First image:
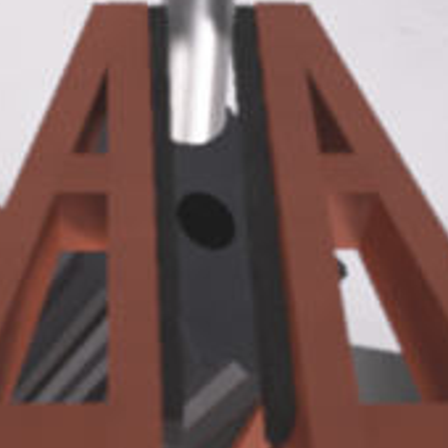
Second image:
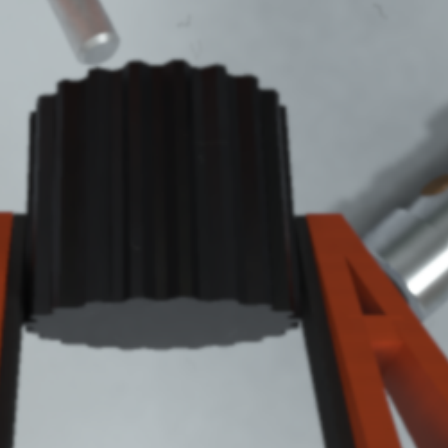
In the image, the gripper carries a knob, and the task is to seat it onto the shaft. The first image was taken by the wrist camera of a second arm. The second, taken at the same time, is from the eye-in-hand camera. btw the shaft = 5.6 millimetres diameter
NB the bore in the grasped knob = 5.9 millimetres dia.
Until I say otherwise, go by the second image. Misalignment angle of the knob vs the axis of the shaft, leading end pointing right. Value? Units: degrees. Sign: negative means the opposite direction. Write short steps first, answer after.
Leading end at [157, 123]
20 mm back along its center line: [160, 298]
If it were straight, that would be at [238, 280]
The difference has a component of 77.0 px left
At about 9.61 px/mm, that's 77.0 / 9.61 = 8.0 mm
Its rear end leans asin(8.0 / 20) = 24° that way, so its leading end points right
=> 24

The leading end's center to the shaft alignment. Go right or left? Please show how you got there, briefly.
Leading end at [157, 123], shaft at [100, 53]
Gap along the axis ≈ 11.3 mm
Pushed straight on, it lands at [116, 44]
Its miss has a component of 18.3 px right
Scale that way ≈ 8.63 px/mm
Offset = 18.3 / 8.63 = 2.1 mm
=> Left

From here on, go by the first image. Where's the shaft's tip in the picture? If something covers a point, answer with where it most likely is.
[190, 123]

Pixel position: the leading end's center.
[206, 220]

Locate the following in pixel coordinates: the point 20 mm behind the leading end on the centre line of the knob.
[116, 321]

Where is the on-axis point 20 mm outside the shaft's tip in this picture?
[180, 271]

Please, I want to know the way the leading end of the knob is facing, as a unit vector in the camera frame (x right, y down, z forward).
[0.39, -0.61, -0.68]

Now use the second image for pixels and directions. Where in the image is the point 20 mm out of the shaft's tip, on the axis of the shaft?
[173, 198]

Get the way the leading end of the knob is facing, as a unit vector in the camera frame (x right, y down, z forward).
[-0.01, -0.96, 0.29]

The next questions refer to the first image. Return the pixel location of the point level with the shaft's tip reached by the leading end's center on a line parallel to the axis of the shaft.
[214, 131]

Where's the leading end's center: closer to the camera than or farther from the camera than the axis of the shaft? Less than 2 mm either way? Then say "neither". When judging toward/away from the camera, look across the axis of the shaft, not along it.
neither

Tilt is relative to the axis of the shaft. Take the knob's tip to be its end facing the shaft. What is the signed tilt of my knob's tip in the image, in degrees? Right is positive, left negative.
24°

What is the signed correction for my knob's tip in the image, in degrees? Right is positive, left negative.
-24°
